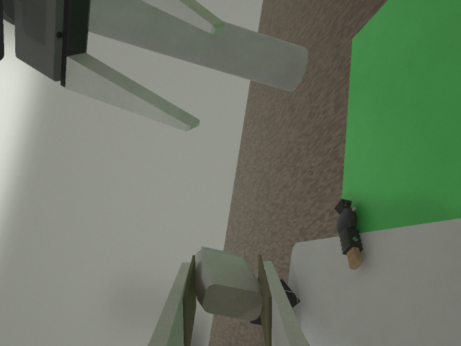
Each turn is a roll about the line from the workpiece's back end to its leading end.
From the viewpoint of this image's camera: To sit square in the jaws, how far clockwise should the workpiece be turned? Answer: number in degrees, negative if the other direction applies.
-15
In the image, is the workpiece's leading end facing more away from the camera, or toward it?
away
